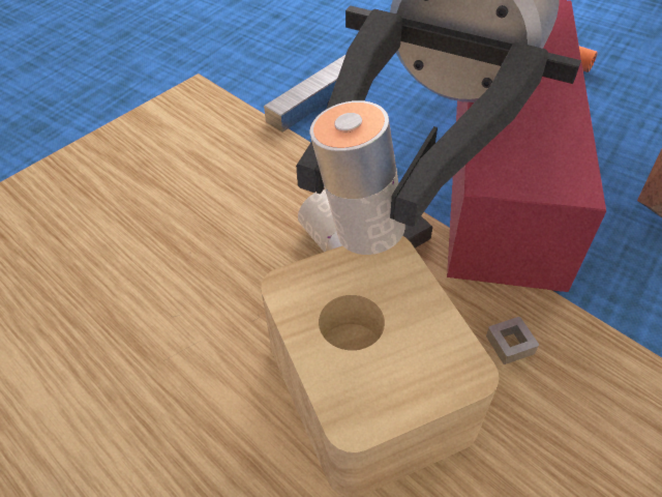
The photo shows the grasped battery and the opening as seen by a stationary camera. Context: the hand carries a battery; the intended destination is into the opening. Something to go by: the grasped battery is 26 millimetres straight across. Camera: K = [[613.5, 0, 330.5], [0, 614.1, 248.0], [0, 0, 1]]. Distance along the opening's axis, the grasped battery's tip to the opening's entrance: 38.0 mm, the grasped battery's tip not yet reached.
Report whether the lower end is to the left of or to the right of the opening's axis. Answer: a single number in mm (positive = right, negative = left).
+6.4
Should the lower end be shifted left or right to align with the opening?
left
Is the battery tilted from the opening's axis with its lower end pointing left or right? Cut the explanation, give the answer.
right
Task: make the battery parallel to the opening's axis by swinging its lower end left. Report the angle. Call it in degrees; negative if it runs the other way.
+10
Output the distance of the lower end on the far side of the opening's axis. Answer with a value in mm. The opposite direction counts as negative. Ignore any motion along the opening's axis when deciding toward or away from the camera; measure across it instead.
+17.1
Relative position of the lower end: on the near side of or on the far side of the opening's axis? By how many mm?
17.1 mm to the far side
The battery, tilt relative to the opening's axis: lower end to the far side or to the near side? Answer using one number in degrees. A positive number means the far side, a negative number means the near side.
-1
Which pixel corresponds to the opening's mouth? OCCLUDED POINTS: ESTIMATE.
[351, 321]
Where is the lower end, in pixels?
[371, 229]
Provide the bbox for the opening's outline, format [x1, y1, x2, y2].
[318, 294, 384, 350]
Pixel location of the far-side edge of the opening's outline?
[352, 294]
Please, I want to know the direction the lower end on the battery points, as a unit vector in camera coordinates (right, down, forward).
[0.19, 0.66, 0.73]
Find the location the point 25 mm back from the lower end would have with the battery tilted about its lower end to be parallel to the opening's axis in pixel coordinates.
[373, 182]
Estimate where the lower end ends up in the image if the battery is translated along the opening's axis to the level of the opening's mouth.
[368, 289]
